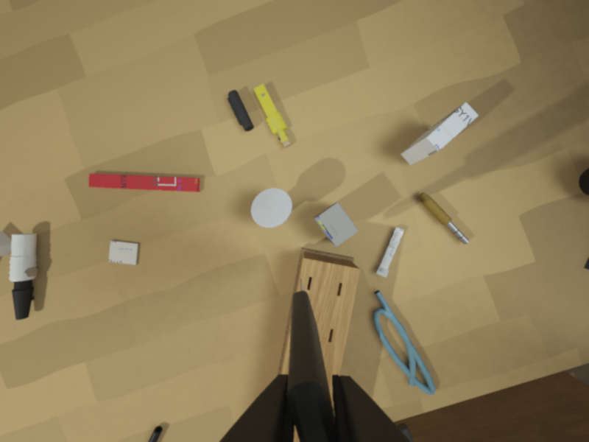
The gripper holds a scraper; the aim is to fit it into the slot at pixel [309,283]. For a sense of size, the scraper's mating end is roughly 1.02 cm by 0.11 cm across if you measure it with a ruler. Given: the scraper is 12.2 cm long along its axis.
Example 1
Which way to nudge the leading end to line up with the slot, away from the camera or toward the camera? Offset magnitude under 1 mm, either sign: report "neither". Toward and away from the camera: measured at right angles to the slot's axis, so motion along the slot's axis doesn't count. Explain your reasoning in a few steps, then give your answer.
Leading end at (302,281), slot at (309,283)
Gap along the axis ≈ 22.3 mm
Pushed straight in, it lands at (302,274)
Its miss has a component of 9.1 px toward the camera
Scale that way ≈ 1.11 px/mm
Offset = 9.1 / 1.11 = 8.2 mm
Answer: Away

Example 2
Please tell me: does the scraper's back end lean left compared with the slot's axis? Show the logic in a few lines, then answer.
Leading end at (302,281)
50 mm back along its center line: (304,308)
If it were straight, that would be at (301,307)
The difference has a component of 2.7 px right
At about 1.77 px/mm, that's 2.7 / 1.77 = 1.5 mm
Its back end leans asin(1.5 / 50) = 2° that way, so its leading end points left
Answer: No

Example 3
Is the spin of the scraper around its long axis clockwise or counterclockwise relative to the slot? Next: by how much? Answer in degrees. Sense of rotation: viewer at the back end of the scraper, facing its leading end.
Counterclockwise, 26°

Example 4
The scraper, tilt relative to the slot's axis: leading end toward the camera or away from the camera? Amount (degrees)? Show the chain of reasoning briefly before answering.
If it were straight, the scraper would be seen about 16° from end-on
It's seen about 17° from end-on
Its back end leans 17 - 16 = 1° away from the camera, so its leading end points toward the camera
Answer: Toward, 1°
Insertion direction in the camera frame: [0.04, -0.01, 1.00]
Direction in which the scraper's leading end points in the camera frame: [0.01, -0.02, 1.00]
